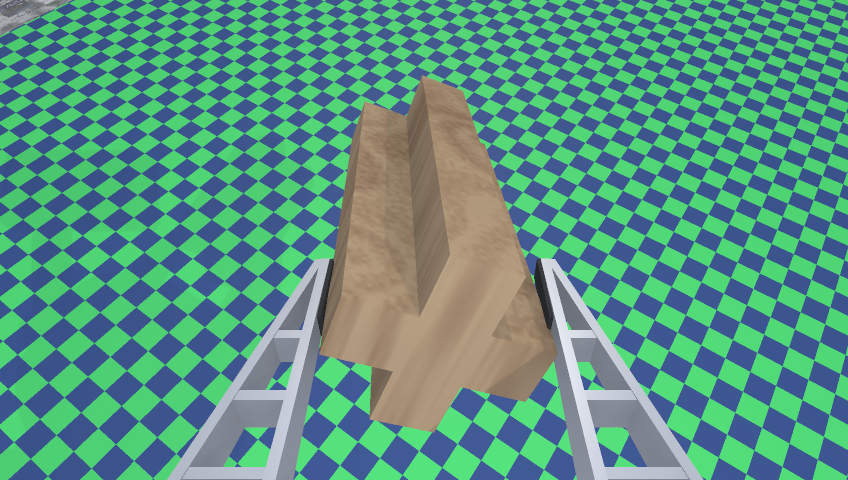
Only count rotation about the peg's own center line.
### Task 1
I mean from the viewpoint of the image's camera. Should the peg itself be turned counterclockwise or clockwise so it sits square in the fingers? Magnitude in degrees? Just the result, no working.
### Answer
Counterclockwise, 22°
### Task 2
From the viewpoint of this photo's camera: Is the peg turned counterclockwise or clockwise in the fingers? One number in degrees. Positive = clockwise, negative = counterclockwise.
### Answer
22
